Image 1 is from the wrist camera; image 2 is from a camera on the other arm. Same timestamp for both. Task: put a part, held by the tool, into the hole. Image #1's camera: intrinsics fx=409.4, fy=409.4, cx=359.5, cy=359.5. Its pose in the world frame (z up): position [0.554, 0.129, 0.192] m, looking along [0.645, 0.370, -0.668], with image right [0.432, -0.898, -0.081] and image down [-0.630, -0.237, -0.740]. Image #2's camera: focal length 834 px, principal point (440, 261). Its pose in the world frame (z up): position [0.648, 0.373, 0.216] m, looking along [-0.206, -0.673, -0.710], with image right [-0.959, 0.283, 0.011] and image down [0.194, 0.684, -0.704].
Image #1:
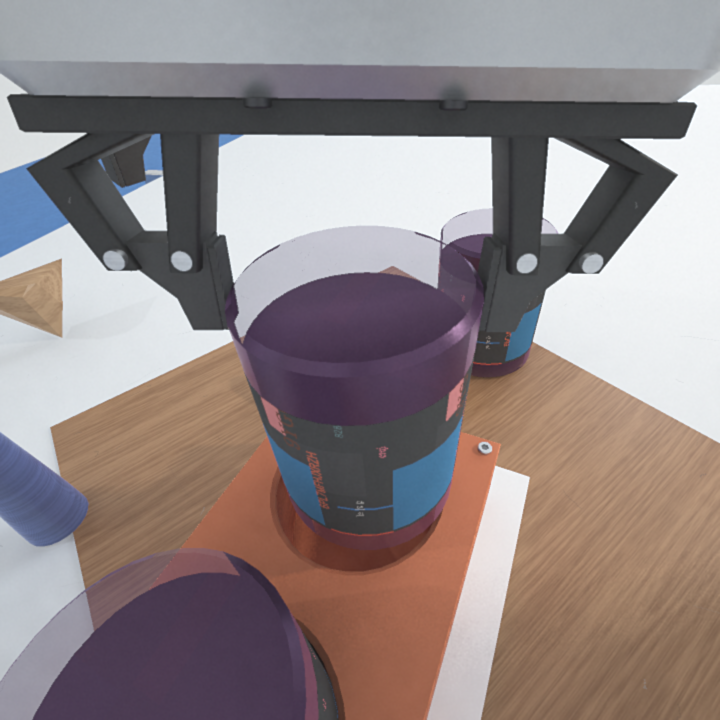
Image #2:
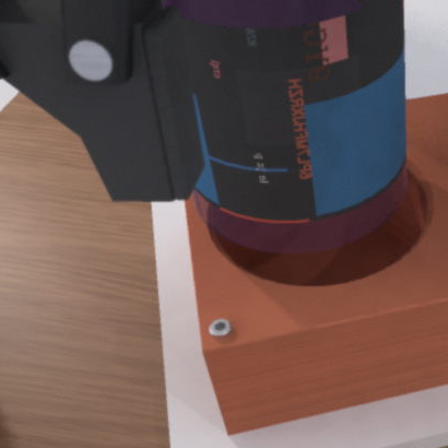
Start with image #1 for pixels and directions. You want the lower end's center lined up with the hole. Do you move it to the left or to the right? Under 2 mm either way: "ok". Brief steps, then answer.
Lower end at (368, 469), hole at (356, 483)
Gap along the axis ≈ 5.2 mm
Pushed straight in, it lands at (369, 476)
Its miss has a component of 13.9 px to the right
Scale that way ≈ 2.51 px/mm
Offset = 13.9 / 2.51 = 5.5 mm
So: left

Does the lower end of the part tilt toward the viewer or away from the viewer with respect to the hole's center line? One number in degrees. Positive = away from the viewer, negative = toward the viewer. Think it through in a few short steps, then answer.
If it were straight, the part would be seen about 33° from end-on
It's seen about 32° from end-on
Its top leans 33 - 32 = 1° toward the viewer, so its lower end points away from the viewer
So: 1

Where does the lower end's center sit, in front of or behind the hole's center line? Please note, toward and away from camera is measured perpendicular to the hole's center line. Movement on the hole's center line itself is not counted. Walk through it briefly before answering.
Image #1: lower end at (368, 469), hole at (356, 483)
Image #2: lower end at (302, 186), hole at (321, 204)
Let g be the gap along the axis, d the offset away from image #1's camera, and s the offset to the right in image #1
s ≈ 5.5 mm
In image #1 it looks 4.4 mm out along the axis: 0.52 g + 0.85 d - 0.03 s = 4.4
In image #2 it looks 5.9 mm out along the axis: 0.76 g - 0.41 d + 0.51 s = 5.9
Solving: g = 5.2 mm, d = 2.2 mm
So: behind

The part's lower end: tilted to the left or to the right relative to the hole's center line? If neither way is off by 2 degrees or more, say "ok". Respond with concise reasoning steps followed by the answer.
Lower end at (368, 469)
50 mm back along its center line: (361, 381)
If it were straight, that would be at (358, 379)
The difference has a component of 2.6 px to the right
At about 3.23 px/mm, that's 2.6 / 3.23 = 0.8 mm
Its top leans asin(0.8 / 50) = 1° that way, so its lower end points to the left
So: ok
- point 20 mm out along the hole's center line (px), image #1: (351, 453)
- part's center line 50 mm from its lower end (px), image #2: (283, 36)
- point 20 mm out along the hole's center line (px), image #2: (315, 152)
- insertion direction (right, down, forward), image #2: [-0.01, 0.70, 0.71]
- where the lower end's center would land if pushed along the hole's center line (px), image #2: (304, 199)

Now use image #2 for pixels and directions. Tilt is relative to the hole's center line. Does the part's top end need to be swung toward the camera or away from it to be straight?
The top end needs to be swung toward the camera.

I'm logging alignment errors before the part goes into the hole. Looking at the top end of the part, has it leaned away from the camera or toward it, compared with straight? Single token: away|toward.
away

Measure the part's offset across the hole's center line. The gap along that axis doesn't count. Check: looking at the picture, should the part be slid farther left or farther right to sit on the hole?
Farther right
